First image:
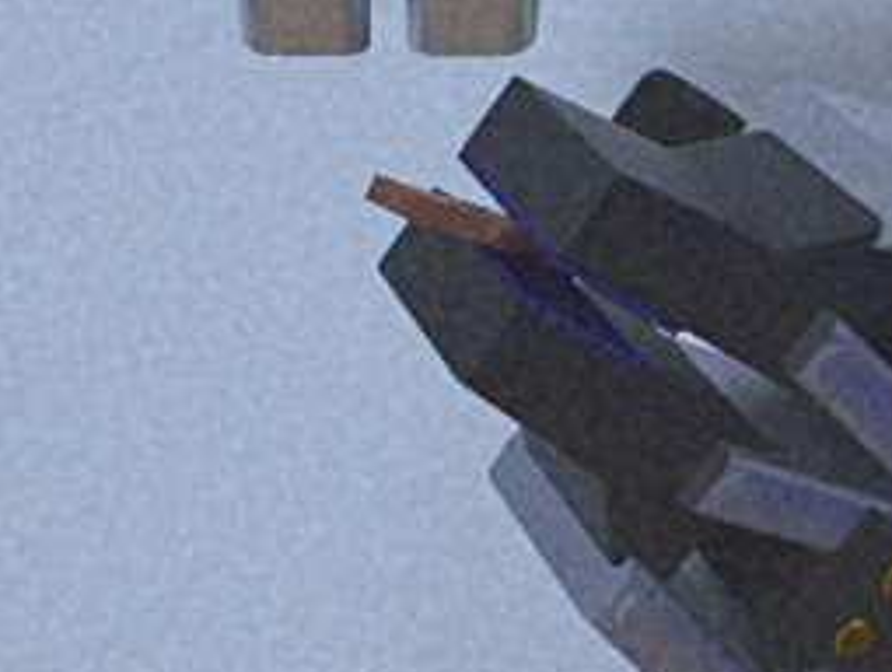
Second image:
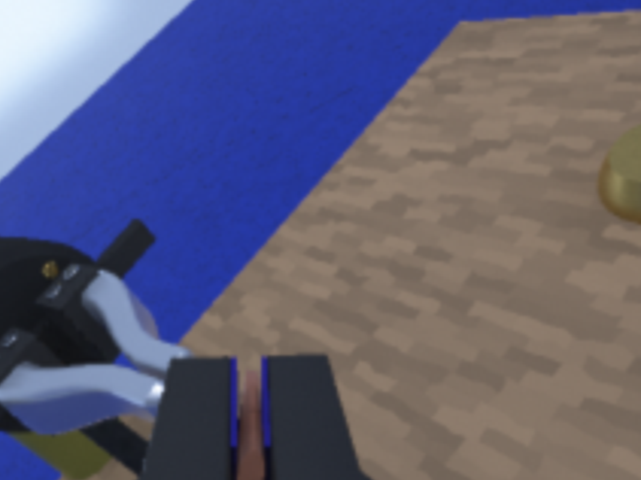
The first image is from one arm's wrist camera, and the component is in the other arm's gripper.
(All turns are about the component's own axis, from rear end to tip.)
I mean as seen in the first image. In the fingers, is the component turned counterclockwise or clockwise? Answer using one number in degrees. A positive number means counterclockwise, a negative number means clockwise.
13
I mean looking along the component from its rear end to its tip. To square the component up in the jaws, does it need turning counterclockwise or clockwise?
counterclockwise
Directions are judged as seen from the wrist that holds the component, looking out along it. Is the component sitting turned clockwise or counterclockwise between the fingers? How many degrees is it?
clockwise, 13°
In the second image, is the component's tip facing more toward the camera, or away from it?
away
